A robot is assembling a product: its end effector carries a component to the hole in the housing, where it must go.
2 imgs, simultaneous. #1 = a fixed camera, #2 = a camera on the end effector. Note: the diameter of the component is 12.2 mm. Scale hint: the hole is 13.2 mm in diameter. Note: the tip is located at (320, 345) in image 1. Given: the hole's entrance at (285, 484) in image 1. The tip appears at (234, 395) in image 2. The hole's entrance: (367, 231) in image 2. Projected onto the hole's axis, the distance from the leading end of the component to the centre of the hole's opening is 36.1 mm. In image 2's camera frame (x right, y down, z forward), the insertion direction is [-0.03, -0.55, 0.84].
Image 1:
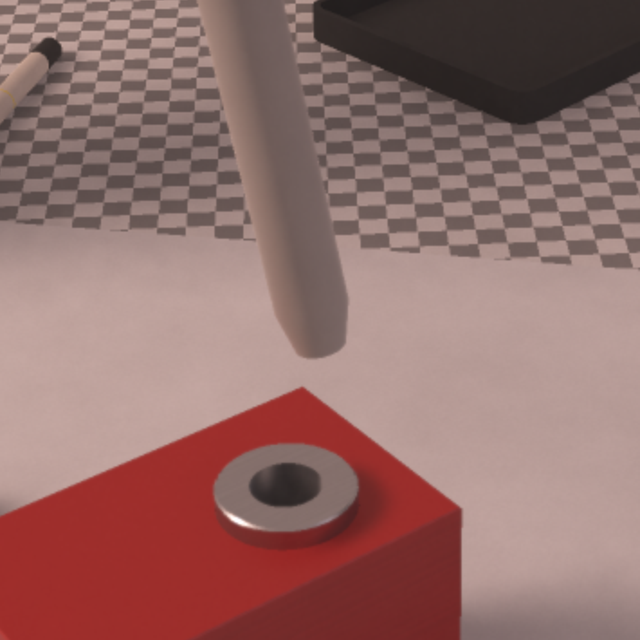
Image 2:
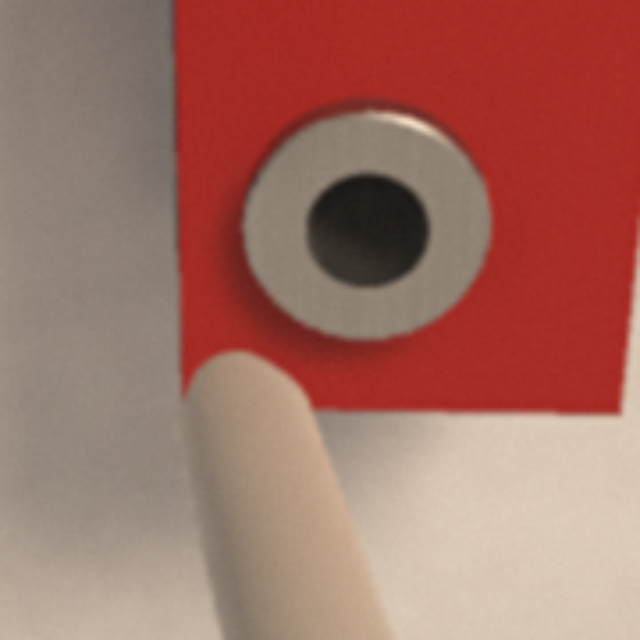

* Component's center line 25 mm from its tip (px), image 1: (288, 206)
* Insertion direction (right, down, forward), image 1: [0.02, 0.79, 0.62]
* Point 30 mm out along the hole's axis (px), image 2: (375, 365)
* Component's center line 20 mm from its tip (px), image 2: (262, 489)
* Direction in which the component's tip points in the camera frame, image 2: [-0.18, -0.46, 0.87]
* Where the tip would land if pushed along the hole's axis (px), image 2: (244, 229)
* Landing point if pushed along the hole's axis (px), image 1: (328, 519)
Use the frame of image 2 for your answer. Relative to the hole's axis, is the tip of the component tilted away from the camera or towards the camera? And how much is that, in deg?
6 degrees away
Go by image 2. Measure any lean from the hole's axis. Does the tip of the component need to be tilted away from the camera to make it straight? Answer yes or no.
no
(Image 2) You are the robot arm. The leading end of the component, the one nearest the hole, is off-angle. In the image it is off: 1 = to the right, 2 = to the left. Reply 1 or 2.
2
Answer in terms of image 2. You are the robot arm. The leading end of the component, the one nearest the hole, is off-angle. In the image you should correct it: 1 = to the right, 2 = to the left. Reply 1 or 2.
1
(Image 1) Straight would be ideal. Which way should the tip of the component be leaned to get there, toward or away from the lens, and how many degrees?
Away from the lens, 4°
